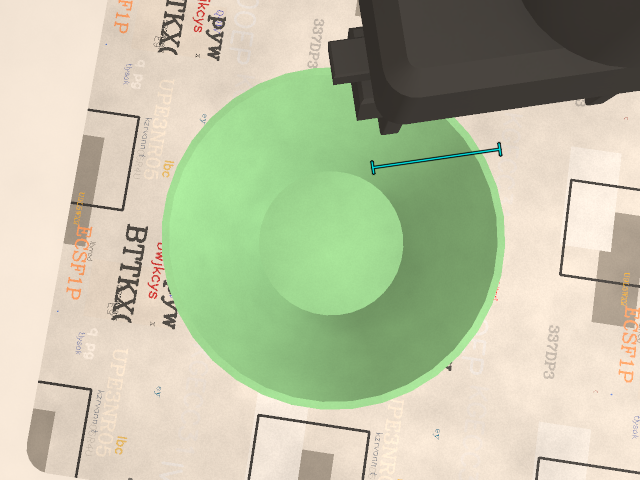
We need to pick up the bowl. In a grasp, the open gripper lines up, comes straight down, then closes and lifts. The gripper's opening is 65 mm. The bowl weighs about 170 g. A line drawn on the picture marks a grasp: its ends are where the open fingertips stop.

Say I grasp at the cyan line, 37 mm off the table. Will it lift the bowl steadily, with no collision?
No.
